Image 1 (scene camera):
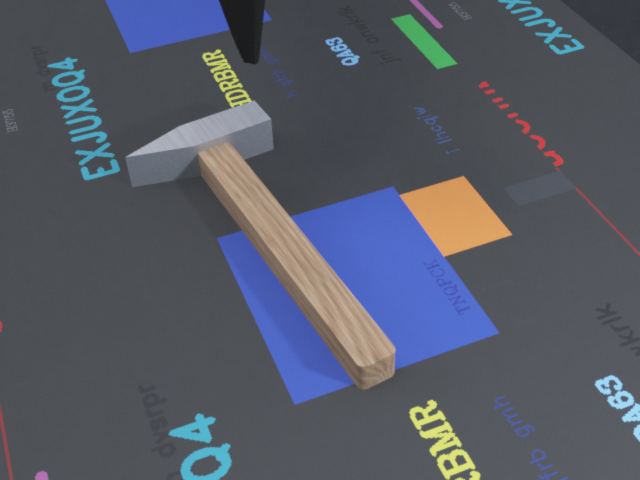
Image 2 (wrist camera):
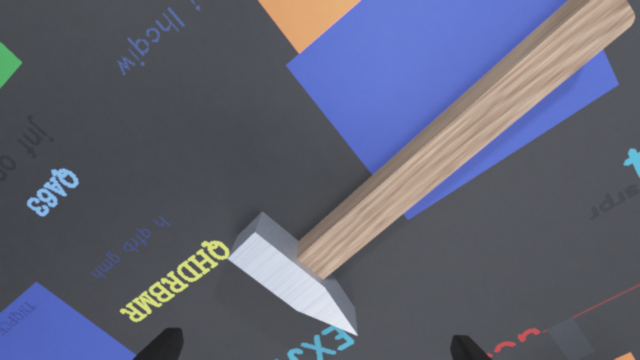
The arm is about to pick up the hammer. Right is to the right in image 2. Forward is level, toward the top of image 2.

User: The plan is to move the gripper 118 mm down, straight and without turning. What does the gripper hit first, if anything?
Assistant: The hammer

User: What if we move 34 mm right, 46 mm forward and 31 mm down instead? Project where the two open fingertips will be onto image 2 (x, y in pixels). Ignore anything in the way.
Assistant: [302, 153] and [544, 159]
